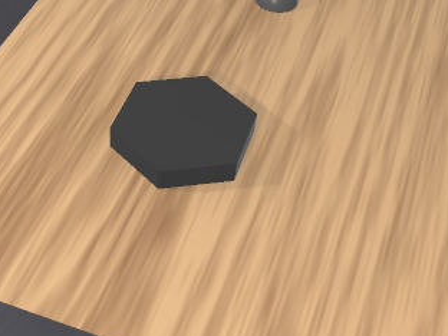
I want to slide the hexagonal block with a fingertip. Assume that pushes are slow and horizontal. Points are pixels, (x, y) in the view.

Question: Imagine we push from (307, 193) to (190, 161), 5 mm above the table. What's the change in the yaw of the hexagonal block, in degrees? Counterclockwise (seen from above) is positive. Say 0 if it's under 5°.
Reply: -22
